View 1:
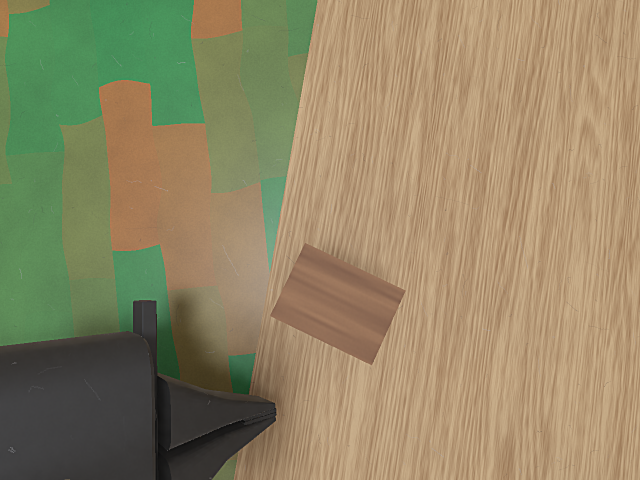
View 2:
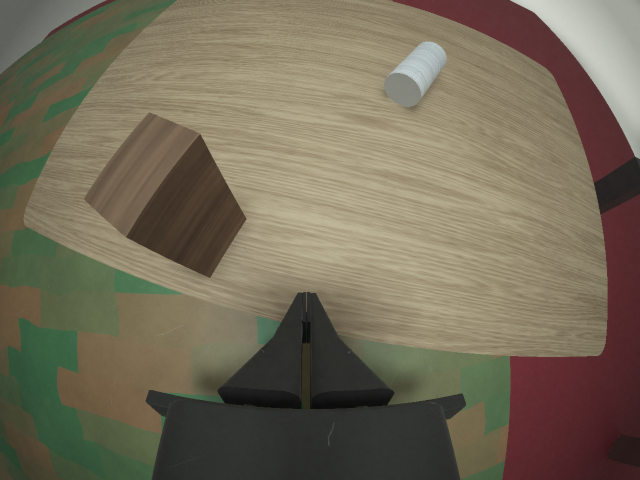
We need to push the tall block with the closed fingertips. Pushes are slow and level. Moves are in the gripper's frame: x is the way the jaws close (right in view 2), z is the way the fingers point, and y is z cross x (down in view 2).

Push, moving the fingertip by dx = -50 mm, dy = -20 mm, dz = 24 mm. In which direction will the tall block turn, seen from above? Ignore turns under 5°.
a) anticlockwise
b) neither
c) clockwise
b
